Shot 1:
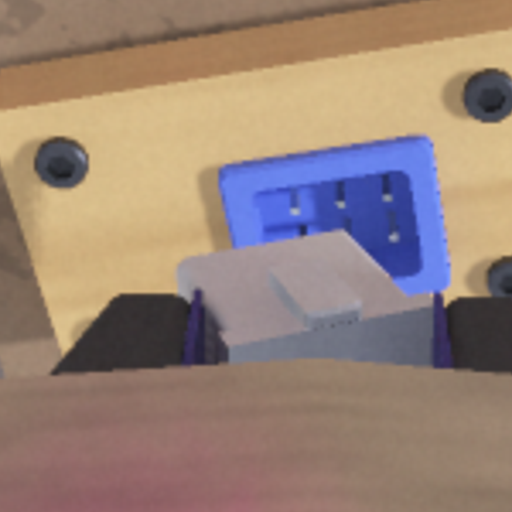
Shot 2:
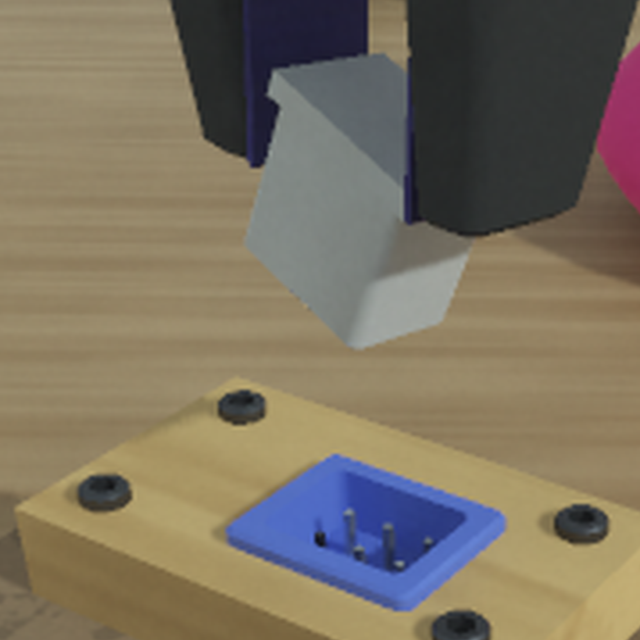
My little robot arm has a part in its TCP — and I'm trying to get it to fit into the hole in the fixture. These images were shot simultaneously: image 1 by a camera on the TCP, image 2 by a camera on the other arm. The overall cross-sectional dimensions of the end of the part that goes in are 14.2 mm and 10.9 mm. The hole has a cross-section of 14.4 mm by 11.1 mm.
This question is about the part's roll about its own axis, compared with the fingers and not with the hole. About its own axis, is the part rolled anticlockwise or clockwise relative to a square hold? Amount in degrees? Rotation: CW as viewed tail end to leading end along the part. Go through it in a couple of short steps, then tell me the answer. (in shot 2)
Across its leading end, its midline runs from [288, 230] to [400, 338]
Square in the fingers, that would run from [289, 229] to [399, 338]
So it's rolled about 1° anticlockwise
=> 1° anticlockwise

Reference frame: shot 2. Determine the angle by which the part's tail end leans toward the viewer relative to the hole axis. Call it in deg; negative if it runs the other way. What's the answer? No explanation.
+12

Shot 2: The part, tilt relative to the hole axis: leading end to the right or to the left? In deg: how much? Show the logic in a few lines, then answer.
Leading end at [343, 283]
10 mm back along its center line: [379, 177]
If it were straight, that would be at [337, 159]
The difference has a component of 40.8 px to the right
At about 13.06 px/mm, that's 40.8 / 13.06 = 3.1 mm
Its tail end leans asin(3.1 / 10) = 18° that way, so its leading end points to the left
=> 18° left

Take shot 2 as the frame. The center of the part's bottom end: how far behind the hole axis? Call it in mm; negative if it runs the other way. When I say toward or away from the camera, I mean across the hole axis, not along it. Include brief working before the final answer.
Shot 2: leading end at [343, 283], hole at [366, 519]
Shot 1: leading end at [264, 304], hole at [337, 234]
Let g be the gap along the axis, d the offset away from shot 2's camera, and s the offset to the right in shot 2
s ≈ -0.9 mm
In shot 2 it looks 19.1 mm out along the axis: 0.85 g + 0.53 d = 19.1
In shot 1 it looks 5.2 mm out along the axis: 0.51 g - 0.61 d - 0.61 s = 5.2
Solving: g = 17.9 mm, d = 7.3 mm
=> +7.3

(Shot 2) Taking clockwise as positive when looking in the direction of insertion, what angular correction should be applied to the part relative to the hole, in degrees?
-10°

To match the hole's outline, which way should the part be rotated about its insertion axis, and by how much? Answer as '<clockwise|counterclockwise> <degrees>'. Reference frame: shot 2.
counterclockwise 10
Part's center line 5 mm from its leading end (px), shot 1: [287, 333]
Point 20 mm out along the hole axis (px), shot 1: [342, 365]
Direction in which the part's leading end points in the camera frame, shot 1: [-0.38, -0.45, 0.81]
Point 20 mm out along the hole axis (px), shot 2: [356, 296]
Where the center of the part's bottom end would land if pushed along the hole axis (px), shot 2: [353, 475]
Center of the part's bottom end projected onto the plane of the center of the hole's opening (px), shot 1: [268, 192]
